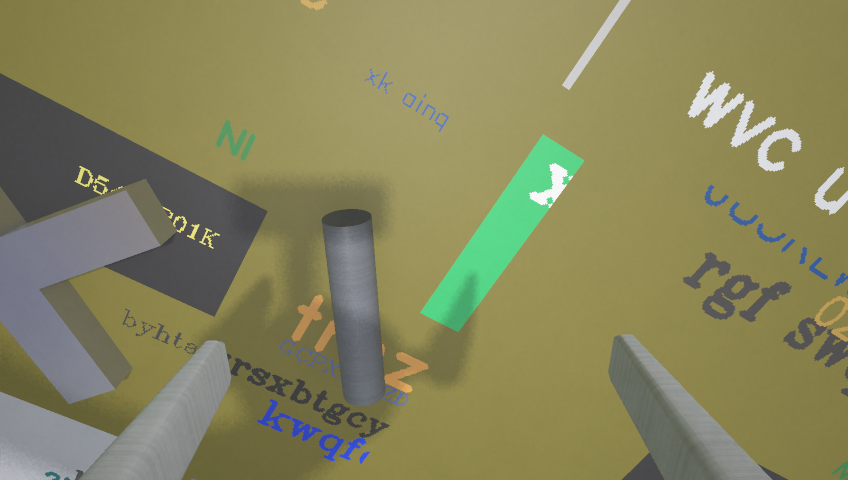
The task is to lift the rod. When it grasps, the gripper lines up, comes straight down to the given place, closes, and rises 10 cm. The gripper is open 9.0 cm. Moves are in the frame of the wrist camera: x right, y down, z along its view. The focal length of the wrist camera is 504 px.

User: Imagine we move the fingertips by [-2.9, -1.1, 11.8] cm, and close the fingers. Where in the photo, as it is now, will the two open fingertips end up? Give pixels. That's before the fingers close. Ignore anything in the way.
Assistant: [264, 276] and [457, 274]

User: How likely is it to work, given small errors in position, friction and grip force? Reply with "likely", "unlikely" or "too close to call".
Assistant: likely

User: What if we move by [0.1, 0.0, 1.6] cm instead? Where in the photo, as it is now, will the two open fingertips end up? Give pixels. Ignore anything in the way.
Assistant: [256, 347] and [593, 342]

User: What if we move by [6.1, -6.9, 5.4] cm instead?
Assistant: [469, 121] and [731, 118]

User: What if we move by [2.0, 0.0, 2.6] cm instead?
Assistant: [333, 339] and [647, 334]

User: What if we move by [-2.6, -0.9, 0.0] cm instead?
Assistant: [115, 323] and [499, 317]

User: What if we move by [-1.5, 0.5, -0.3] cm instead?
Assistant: [156, 384] and [549, 378]

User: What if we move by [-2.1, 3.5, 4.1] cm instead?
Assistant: [211, 442] and [497, 437]

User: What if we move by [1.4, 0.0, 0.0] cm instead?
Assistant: [286, 360] and [668, 354]
